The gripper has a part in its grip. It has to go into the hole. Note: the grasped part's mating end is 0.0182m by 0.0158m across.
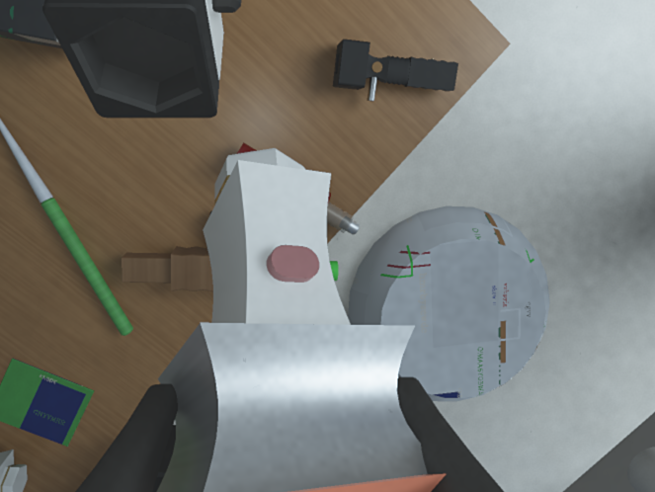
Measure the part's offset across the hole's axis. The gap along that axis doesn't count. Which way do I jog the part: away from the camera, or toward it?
toward
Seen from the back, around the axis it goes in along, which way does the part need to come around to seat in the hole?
Counterclockwise
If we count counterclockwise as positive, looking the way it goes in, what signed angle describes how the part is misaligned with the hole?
-21°
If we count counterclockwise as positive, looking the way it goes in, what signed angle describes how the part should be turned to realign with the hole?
21°
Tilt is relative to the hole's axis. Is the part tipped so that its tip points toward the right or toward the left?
Its tip points toward the left.
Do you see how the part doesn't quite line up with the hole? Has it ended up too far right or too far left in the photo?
It's ended up too far right.
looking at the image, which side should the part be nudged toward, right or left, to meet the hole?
left
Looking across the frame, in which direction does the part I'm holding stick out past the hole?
To the right.
